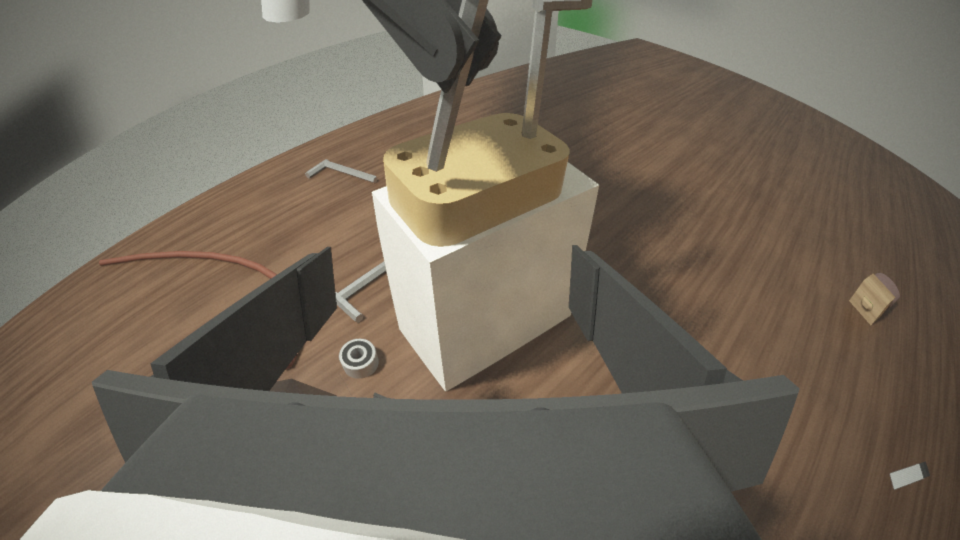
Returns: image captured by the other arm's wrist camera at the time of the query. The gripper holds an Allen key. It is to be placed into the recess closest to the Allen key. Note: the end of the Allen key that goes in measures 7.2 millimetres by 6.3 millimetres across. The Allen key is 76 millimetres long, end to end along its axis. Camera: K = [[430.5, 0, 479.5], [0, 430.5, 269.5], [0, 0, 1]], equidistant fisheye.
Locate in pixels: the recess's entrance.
[438, 188]
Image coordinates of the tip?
[434, 165]
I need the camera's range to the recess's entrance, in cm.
16.7 cm
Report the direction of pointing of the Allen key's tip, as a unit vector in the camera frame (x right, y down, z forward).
[-0.23, 0.51, 0.83]
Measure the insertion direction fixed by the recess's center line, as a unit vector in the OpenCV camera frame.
[-0.04, 0.67, 0.74]
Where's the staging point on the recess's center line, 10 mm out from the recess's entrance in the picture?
[437, 167]
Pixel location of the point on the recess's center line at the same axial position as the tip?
[437, 169]
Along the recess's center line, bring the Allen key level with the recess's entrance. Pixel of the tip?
[435, 184]
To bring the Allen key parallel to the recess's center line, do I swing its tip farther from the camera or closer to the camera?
closer
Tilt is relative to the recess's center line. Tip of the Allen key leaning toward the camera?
No
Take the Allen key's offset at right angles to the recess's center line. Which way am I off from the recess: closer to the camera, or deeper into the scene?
Deeper into the scene.
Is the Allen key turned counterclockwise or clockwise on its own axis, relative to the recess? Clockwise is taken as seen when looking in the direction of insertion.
counterclockwise
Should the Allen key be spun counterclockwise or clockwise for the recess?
Clockwise
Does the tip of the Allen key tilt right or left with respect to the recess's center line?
left
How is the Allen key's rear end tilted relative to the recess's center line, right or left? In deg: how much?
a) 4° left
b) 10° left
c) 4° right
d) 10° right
d
